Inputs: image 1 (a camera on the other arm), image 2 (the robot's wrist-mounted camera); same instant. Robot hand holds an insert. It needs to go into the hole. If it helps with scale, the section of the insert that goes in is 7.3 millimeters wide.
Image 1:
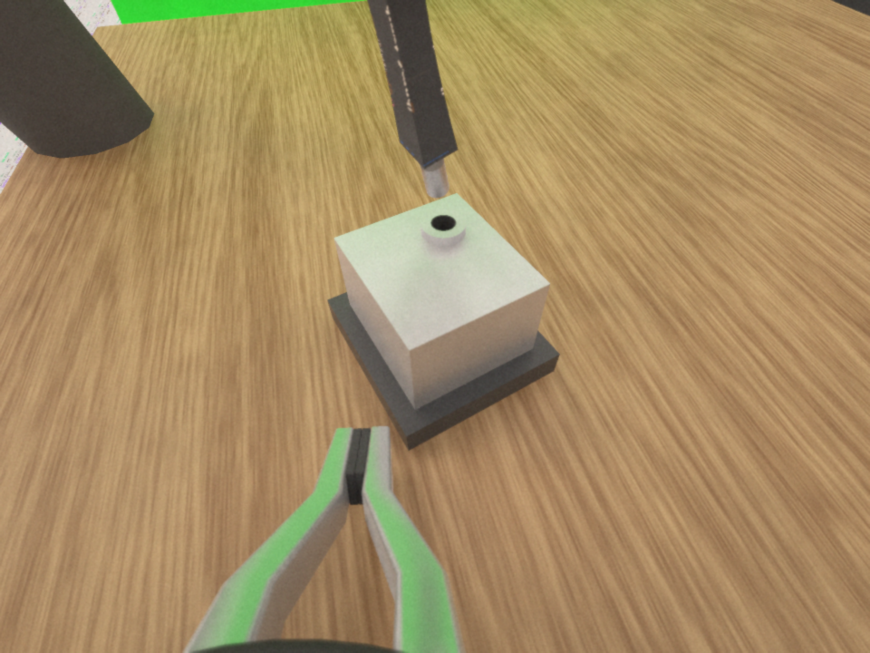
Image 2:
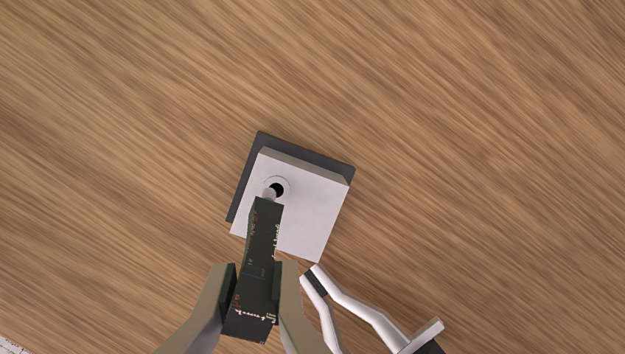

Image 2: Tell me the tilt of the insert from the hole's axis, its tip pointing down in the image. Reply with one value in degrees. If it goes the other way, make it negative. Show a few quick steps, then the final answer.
Tip at (269, 193)
50 mm back along its center line: (259, 251)
If it were straight, that would be at (259, 224)
The difference has a component of 29.0 px down in the image
At about 2.42 px/mm, that's 29.0 / 2.42 = 12.0 mm
Its back end leans asin(12.0 / 50) = 14° that way, so its tip points up in the image
Final answer: -14
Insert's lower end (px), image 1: (437, 189)
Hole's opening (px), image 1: (443, 222)
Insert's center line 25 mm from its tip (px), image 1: (422, 122)
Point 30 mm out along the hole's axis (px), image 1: (443, 137)
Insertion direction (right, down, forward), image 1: [0.01, 0.62, 0.78]
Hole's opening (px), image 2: (276, 190)
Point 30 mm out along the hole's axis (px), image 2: (272, 204)
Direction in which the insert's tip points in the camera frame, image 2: [-0.04, -0.42, 0.91]
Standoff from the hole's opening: 11.1 mm
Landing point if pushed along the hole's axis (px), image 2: (270, 188)
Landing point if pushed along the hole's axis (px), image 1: (438, 217)
